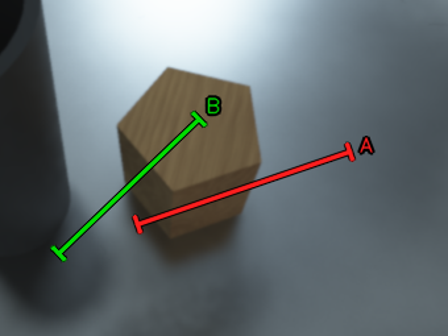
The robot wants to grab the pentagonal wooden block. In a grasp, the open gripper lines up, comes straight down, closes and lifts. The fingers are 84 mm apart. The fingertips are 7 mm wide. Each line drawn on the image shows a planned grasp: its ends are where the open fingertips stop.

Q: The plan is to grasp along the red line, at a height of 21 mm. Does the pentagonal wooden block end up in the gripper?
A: No
